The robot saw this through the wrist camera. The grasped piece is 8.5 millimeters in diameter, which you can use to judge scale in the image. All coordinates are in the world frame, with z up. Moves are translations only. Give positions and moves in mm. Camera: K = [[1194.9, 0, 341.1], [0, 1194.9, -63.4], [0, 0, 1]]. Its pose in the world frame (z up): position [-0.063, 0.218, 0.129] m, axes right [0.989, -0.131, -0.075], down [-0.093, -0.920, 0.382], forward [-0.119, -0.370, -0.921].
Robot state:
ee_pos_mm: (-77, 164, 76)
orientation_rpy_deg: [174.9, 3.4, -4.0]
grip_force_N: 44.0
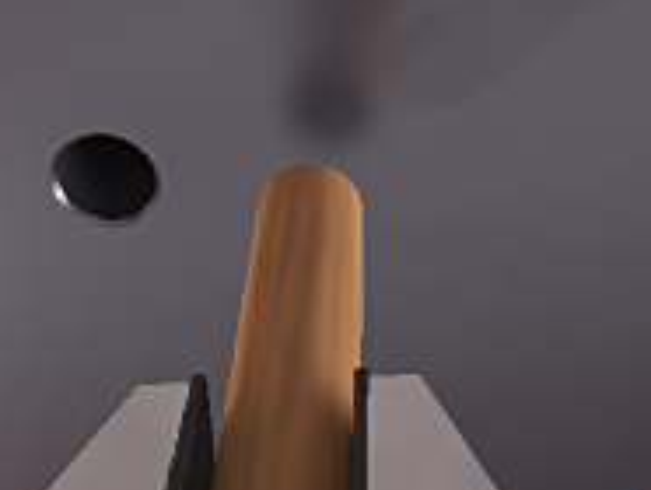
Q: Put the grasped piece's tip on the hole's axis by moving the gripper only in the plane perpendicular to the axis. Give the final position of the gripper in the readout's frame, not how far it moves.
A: (-97, 163, 76)
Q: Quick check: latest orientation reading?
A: [174.9, 3.4, -4.0]
